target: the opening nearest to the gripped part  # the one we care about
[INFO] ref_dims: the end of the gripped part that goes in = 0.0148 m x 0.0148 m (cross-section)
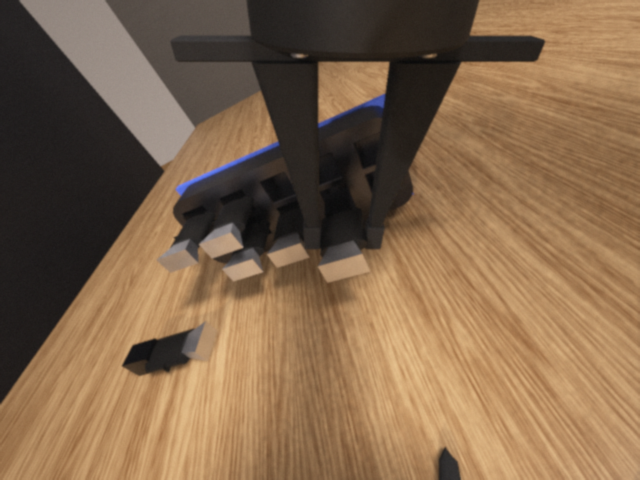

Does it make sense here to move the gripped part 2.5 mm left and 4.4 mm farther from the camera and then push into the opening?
Yes. It's already straight, so go ahead.
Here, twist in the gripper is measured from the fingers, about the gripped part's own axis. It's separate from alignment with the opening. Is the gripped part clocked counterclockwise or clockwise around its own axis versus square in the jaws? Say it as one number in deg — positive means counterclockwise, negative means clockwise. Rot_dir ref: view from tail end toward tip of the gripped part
23
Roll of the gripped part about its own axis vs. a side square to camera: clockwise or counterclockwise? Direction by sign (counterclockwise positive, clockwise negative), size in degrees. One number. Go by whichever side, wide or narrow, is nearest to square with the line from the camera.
18
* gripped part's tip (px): (340, 200)
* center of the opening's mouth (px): (336, 198)
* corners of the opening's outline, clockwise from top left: (319, 192), (344, 183), (353, 204), (329, 212)
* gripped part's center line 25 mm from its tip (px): (341, 224)
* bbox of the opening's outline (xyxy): [319, 183, 353, 212]
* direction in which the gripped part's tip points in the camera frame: [0.03, -0.64, 0.77]
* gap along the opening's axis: 9.7 mm
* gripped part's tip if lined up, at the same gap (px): (337, 206)
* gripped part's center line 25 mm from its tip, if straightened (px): (342, 225)
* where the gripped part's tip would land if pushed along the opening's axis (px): (340, 192)
